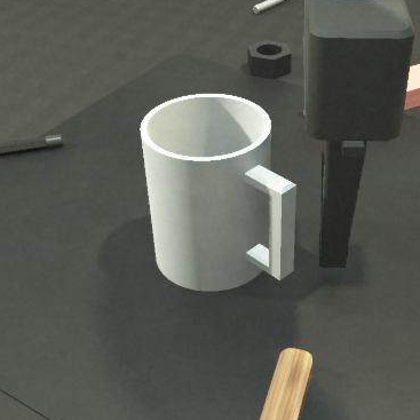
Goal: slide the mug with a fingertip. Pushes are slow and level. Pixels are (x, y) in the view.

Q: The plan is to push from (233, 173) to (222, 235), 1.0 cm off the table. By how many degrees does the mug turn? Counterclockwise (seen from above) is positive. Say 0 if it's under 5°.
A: 0
